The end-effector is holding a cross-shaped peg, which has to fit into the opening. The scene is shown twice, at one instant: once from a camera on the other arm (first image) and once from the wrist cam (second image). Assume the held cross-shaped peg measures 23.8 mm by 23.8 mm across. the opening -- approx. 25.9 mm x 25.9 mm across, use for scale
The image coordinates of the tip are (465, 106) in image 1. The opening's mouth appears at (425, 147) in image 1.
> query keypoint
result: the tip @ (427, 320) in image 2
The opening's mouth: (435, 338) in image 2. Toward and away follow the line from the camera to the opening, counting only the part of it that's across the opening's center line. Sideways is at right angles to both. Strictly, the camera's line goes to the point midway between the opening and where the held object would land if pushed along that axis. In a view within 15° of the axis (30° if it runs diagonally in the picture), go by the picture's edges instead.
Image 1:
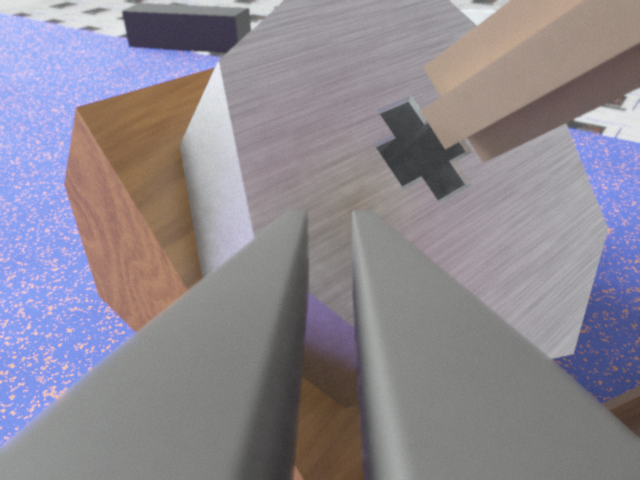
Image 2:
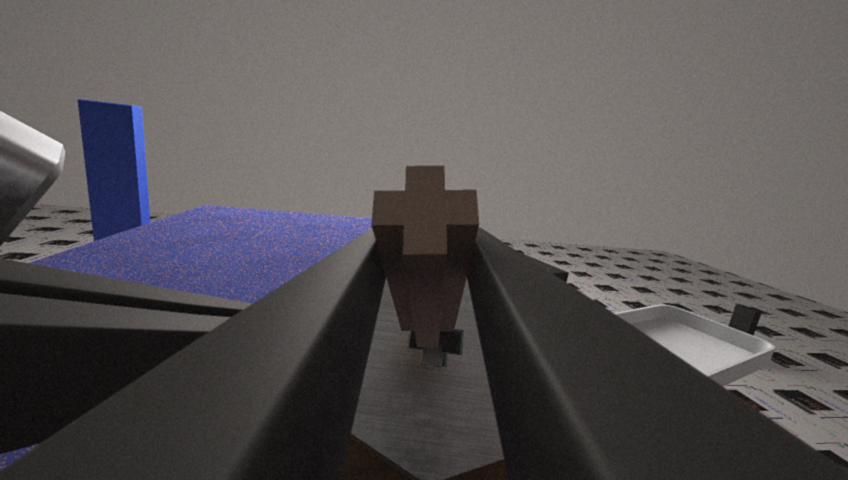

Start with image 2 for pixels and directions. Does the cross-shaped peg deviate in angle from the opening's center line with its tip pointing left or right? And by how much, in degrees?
2° right

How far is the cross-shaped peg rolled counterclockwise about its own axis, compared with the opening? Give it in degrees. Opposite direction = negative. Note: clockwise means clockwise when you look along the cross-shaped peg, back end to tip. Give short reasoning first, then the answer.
Across its tip, its midline runs from (401, 320) to (453, 320)
Matched to the opening, that would run from (402, 317) to (453, 323)
So it's rolled about 6° counterclockwise
Final answer: 6

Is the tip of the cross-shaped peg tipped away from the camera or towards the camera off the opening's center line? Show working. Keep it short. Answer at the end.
Tip at (427, 320)
50 mm back along its center line: (426, 279)
If it were straight, that would be at (435, 261)
The difference has a component of 18.5 px towards the camera
At about 2.51 px/mm, that's 18.5 / 2.51 = 7.4 mm
Its back end leans asin(7.4 / 50) = 9° that way, so its tip points away from the camera
Final answer: away
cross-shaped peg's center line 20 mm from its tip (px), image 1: (539, 61)
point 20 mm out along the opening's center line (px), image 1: (477, 102)
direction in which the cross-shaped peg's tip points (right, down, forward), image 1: [-0.47, 0.23, 0.85]
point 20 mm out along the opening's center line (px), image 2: (438, 322)
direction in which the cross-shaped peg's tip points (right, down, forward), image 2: [0.03, 0.46, 0.89]
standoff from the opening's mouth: 20.6 mm
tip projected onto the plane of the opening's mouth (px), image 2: (425, 337)
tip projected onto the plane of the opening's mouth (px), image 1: (411, 154)
